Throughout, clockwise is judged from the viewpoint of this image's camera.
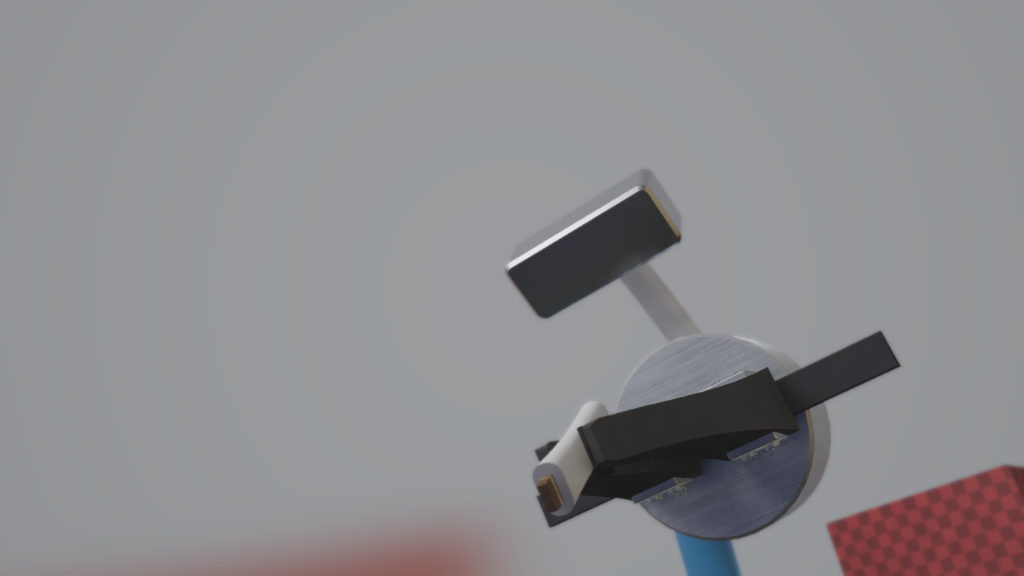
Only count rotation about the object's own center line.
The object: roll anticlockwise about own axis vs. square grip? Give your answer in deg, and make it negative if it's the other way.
-8.3
